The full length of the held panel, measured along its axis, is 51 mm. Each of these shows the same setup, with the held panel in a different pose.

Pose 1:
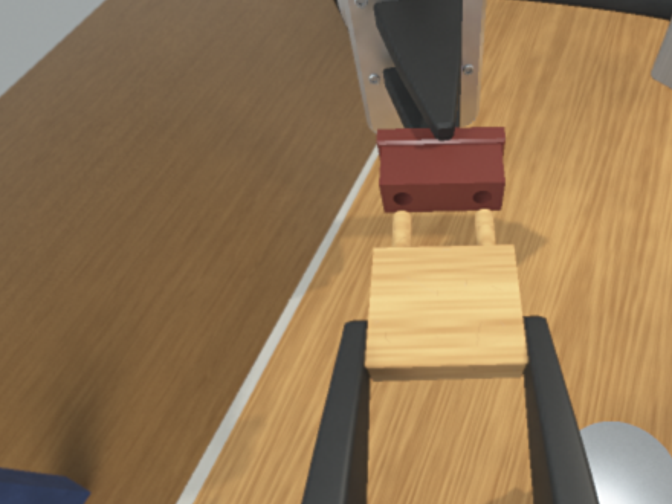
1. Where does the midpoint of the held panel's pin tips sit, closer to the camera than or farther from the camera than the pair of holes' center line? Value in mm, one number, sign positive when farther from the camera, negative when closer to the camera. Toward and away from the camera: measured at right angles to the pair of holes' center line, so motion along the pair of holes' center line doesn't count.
0.0
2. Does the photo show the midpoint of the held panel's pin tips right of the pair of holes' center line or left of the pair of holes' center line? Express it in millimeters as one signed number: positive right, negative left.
0.0

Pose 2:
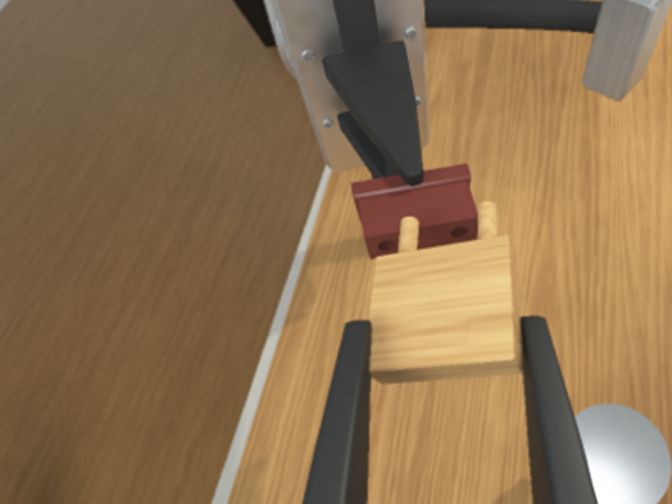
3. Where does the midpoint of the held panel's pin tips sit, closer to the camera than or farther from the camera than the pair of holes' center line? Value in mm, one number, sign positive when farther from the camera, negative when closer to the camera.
-15.6
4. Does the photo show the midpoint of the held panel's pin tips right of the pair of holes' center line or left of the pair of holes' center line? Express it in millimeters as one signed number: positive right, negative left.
+9.8

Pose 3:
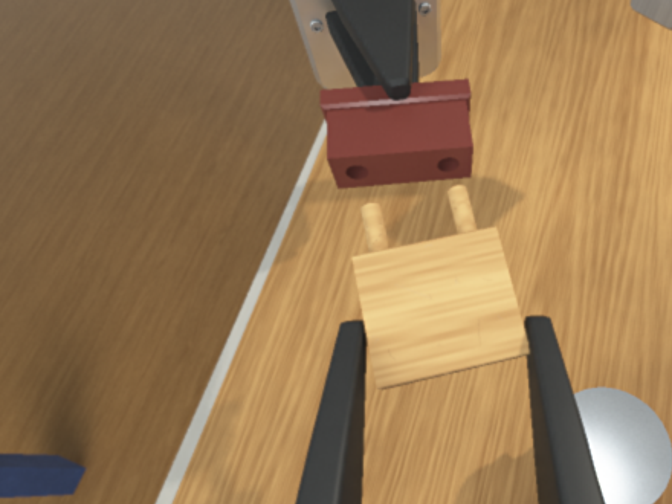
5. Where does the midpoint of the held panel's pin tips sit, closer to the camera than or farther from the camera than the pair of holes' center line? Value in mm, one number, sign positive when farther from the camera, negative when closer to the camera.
+7.2
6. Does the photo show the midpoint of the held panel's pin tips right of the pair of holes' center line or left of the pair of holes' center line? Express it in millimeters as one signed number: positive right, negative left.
+2.3

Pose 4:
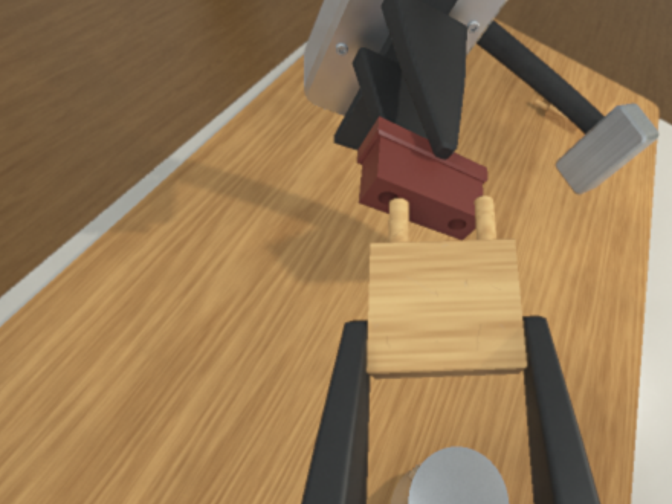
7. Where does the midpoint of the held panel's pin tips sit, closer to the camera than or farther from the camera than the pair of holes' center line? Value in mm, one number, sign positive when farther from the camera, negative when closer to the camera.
-9.0
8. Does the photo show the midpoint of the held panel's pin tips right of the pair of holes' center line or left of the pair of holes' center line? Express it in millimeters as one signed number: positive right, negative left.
+5.4

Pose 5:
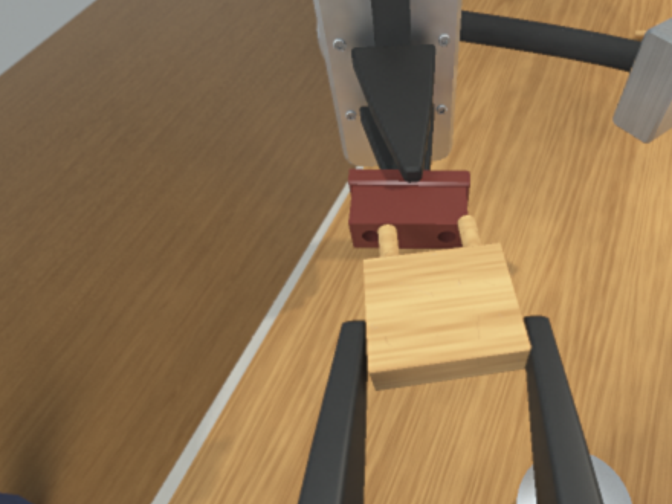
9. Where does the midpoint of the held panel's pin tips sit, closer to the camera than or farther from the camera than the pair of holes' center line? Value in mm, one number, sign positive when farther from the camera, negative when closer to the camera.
-8.9
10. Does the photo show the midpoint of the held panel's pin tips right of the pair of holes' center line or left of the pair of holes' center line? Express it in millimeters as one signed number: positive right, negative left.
+5.7

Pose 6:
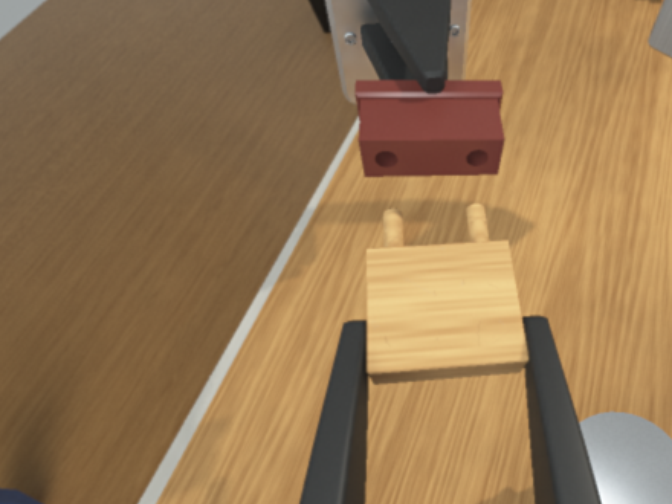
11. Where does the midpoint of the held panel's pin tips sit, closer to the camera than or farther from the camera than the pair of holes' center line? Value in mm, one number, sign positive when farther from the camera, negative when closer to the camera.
+17.5

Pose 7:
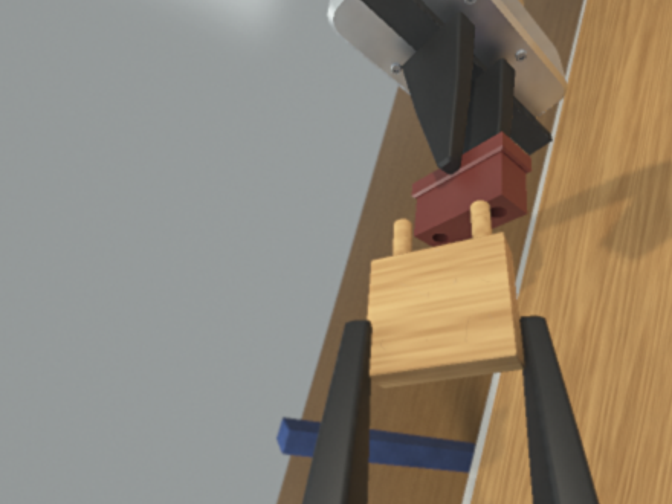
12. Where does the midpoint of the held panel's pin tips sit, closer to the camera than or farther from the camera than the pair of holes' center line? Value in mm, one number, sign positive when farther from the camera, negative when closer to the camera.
-11.4
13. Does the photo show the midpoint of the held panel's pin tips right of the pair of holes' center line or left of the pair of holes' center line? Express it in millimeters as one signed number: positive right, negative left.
-9.0

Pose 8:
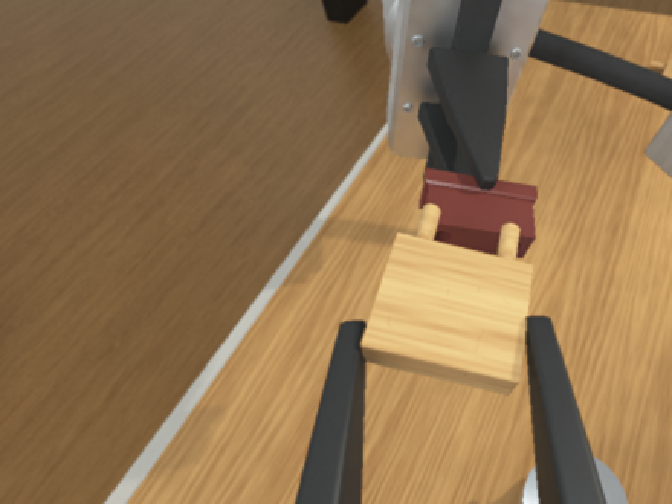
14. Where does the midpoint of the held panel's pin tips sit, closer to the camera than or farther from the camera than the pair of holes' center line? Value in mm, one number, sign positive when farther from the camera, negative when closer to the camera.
-19.9
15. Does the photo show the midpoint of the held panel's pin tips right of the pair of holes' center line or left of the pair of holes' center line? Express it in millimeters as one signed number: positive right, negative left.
-1.9
